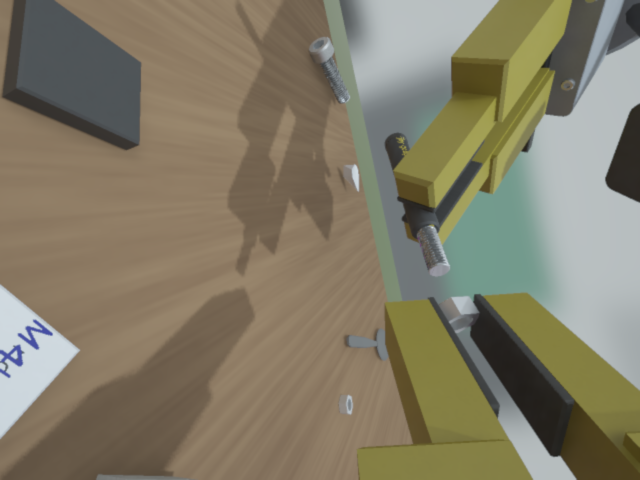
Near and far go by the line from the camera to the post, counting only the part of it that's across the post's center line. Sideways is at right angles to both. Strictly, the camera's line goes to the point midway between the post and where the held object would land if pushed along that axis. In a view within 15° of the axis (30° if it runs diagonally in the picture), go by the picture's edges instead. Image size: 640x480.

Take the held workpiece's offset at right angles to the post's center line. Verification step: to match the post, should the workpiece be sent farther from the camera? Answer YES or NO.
NO
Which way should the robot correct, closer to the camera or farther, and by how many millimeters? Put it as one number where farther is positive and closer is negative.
-1.1 mm
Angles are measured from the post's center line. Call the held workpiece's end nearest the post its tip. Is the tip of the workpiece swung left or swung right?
It's swung left.
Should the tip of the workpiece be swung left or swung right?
It should be swung right.
